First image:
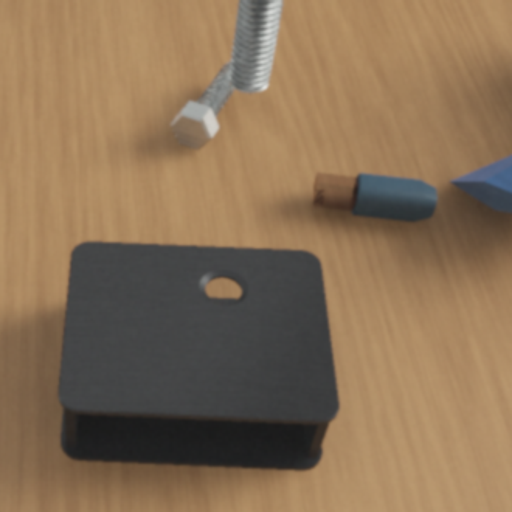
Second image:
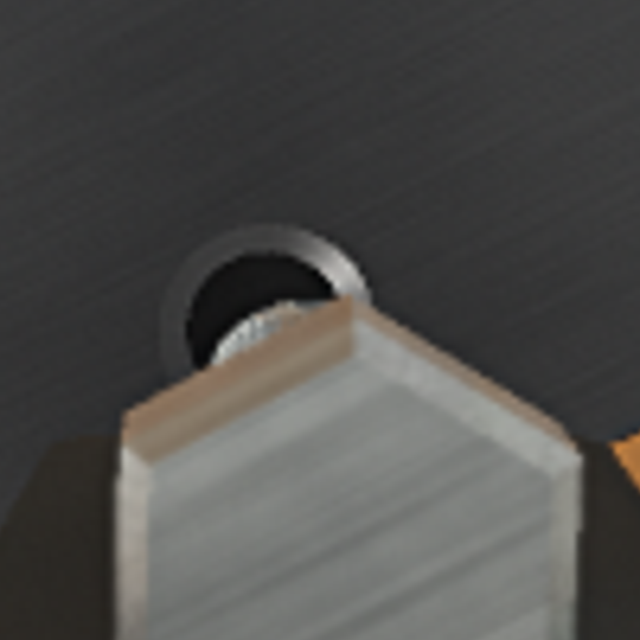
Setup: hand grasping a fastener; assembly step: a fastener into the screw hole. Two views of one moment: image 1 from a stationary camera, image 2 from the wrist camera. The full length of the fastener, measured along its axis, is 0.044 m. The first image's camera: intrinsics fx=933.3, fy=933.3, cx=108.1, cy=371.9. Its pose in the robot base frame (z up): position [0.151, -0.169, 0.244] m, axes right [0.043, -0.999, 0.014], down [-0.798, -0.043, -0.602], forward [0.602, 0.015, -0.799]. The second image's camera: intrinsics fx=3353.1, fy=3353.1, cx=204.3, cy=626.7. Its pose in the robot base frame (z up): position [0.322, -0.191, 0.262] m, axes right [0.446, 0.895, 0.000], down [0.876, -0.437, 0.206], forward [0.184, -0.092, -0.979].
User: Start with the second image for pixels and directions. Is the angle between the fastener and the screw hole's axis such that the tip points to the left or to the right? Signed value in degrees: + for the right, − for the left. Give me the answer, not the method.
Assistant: 0.0

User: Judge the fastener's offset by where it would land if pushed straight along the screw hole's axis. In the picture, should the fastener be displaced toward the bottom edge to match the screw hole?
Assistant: Yes
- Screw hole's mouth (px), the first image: [223, 287]
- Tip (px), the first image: [248, 81]
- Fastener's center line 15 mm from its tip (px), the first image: [257, 26]
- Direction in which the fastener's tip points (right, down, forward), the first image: [-0.01, 0.60, 0.80]
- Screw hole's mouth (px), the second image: [267, 333]
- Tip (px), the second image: [308, 401]
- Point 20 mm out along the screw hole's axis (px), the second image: [272, 370]
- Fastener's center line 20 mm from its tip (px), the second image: [322, 470]
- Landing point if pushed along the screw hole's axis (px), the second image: [273, 242]
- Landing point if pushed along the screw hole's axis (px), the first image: [213, 300]
